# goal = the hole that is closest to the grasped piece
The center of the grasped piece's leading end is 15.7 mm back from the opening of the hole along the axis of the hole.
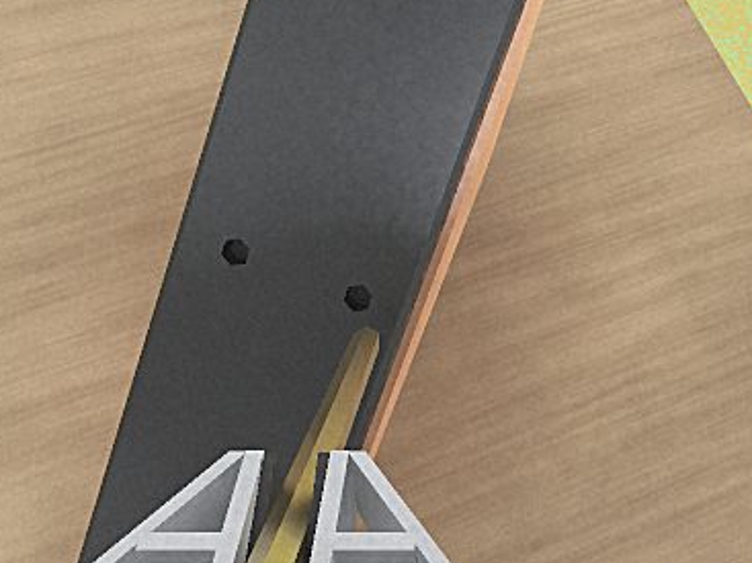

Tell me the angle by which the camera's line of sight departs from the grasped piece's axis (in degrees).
16 deg
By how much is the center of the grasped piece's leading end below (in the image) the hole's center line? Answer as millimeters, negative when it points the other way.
3.0
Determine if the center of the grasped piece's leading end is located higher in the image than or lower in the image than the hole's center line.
Lower
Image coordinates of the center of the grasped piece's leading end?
(366, 339)
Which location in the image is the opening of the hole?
(357, 298)
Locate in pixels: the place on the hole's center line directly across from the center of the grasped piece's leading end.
(339, 318)
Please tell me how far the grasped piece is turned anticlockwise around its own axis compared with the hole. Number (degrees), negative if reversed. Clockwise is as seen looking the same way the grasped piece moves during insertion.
21
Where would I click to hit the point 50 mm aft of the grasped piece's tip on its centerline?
(315, 465)
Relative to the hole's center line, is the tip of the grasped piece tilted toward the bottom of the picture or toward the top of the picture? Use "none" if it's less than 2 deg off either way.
none
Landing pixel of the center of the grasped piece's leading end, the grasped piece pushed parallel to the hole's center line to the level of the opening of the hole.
(382, 317)
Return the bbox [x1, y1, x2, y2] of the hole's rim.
[344, 284, 371, 311]
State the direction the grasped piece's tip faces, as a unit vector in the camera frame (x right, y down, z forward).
[0.00, -0.26, 0.97]
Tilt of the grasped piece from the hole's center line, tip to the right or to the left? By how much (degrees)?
Left, 3 deg
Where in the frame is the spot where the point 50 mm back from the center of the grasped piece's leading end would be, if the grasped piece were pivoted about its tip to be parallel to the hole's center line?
(287, 454)
